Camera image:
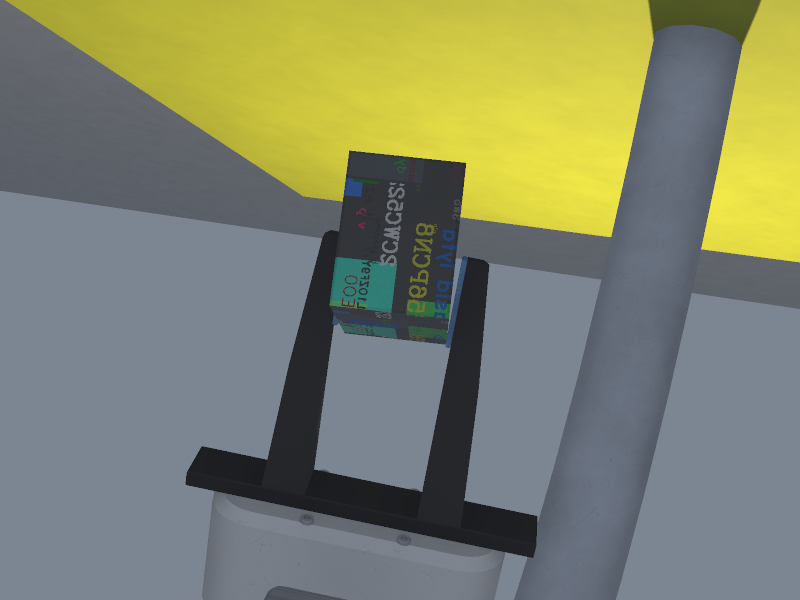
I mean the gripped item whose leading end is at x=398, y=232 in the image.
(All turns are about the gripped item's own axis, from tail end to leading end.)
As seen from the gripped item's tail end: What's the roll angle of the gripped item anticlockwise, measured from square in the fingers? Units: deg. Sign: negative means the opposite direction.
-5
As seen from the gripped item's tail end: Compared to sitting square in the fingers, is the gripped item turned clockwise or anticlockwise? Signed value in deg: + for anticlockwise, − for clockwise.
-5
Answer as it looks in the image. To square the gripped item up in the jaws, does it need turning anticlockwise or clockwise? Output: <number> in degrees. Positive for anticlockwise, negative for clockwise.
-5
